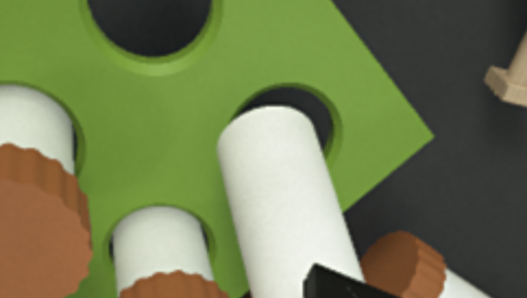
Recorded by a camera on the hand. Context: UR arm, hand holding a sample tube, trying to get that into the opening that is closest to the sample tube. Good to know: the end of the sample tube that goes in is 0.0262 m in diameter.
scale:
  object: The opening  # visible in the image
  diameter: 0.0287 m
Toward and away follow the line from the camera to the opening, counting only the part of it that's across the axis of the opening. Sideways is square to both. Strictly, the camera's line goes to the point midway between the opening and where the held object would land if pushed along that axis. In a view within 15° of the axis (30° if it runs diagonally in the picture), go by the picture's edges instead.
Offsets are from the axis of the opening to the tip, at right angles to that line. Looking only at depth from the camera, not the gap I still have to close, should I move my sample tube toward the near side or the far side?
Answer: Toward the far side.
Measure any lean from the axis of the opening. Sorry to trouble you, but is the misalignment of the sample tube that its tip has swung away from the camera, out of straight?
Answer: No
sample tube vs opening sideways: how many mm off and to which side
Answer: 4.7 mm, left
